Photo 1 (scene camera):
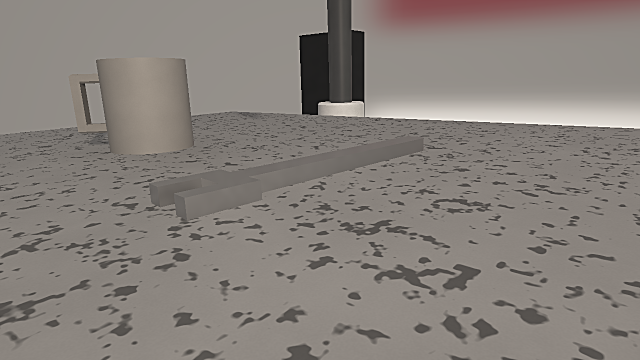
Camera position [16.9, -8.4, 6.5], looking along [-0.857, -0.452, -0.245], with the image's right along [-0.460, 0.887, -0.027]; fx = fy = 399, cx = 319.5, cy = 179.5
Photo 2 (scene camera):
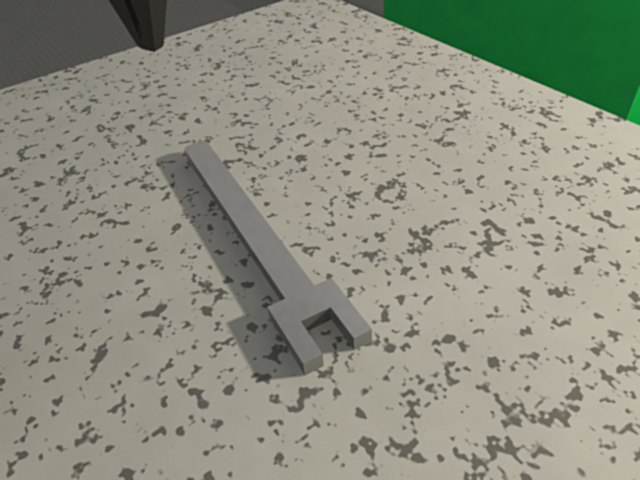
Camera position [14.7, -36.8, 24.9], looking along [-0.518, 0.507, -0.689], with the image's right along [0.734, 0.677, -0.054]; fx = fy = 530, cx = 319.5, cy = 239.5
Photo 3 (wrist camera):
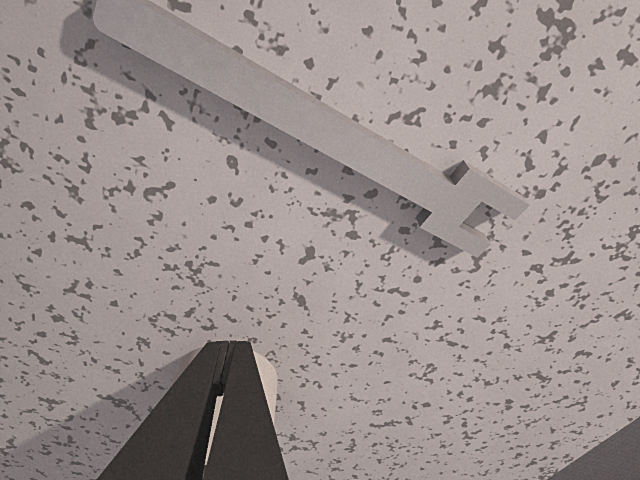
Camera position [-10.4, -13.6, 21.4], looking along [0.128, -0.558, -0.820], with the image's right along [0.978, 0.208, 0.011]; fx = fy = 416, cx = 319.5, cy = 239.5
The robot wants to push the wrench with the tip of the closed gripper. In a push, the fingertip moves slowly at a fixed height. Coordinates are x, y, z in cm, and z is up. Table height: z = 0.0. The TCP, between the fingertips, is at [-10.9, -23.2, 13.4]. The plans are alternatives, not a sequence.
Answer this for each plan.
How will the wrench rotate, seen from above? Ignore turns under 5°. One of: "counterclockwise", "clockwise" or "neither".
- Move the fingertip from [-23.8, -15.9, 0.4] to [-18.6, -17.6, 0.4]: neither
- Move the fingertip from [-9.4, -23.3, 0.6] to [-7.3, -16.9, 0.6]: clockwise
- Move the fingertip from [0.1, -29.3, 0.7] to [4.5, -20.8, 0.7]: counterclockwise
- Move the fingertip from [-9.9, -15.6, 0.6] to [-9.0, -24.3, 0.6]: counterclockwise
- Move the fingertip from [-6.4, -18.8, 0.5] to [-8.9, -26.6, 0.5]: counterclockwise
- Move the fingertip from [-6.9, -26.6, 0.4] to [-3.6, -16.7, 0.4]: counterclockwise
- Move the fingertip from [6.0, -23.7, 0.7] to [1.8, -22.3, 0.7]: neither
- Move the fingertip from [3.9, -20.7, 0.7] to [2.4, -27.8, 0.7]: clockwise
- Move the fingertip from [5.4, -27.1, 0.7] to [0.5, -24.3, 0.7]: neither
